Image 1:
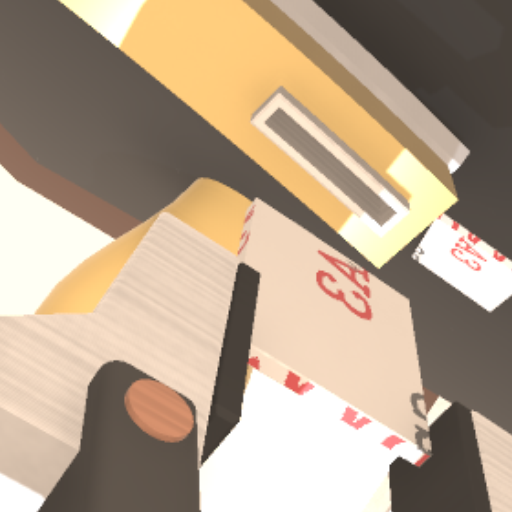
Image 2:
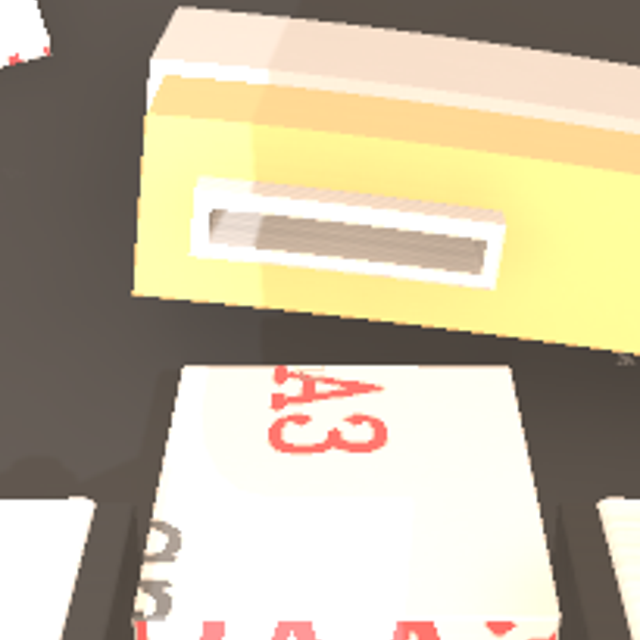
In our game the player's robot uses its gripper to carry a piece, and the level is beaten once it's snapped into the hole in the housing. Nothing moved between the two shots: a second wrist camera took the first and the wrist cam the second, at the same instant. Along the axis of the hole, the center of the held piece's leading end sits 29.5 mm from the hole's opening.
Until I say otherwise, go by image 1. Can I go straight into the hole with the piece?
Not yet. Twist the piece 7° clockwise, as seen from its back end. Then push it straight in.
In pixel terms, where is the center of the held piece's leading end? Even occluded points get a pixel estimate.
(330, 254)
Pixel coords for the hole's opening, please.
(332, 168)
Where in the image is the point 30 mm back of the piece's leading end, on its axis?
(330, 392)
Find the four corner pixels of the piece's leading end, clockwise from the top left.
(256, 196), (408, 299), (398, 310), (246, 209)
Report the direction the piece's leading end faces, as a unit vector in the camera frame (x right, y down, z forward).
[0.00, -0.60, 0.80]
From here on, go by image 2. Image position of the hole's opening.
(347, 240)
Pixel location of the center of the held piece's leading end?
(346, 377)
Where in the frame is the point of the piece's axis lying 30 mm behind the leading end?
(346, 613)
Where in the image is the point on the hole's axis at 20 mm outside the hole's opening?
(347, 327)
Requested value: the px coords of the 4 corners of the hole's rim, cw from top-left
(210, 208), (487, 240), (481, 275), (207, 244)
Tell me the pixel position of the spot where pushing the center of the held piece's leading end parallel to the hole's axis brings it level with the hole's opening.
(346, 239)
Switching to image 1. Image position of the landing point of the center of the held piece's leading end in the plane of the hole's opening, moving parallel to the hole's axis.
(332, 169)
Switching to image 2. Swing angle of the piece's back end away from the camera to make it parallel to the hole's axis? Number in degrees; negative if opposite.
-1
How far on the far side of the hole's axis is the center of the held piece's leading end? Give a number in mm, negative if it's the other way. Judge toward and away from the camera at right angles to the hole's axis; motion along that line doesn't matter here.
0
